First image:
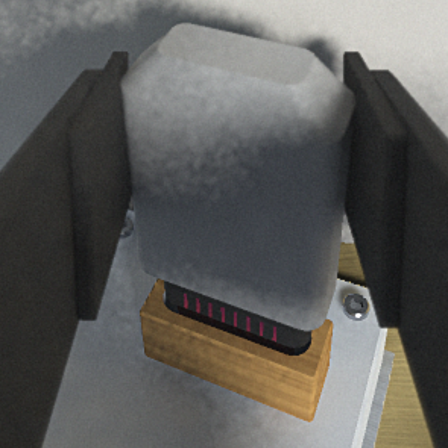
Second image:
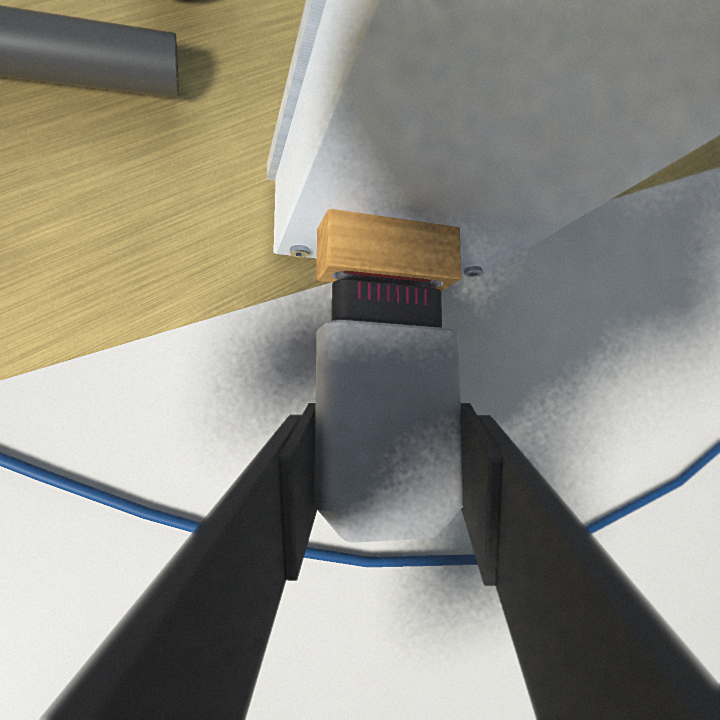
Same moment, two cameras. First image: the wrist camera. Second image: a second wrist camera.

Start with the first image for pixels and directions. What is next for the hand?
It's lined up and straight, so push it straight in.
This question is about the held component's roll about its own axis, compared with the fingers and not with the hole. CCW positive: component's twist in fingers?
-21°
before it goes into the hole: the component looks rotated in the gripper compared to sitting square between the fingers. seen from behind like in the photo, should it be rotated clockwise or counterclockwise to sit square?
counterclockwise
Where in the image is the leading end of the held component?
[236, 310]
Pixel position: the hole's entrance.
[235, 316]
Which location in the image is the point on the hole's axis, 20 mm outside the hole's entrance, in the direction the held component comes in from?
[234, 232]
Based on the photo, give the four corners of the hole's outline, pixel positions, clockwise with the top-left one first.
[173, 276], [315, 326], [304, 361], [157, 306]
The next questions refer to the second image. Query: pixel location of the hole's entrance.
[388, 280]
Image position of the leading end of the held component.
[388, 287]
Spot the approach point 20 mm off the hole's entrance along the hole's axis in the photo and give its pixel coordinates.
[389, 372]
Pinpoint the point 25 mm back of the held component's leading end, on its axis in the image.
[388, 404]
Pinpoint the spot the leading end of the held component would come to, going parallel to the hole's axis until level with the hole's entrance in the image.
[387, 280]
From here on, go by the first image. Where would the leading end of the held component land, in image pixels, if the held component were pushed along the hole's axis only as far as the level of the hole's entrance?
[236, 316]
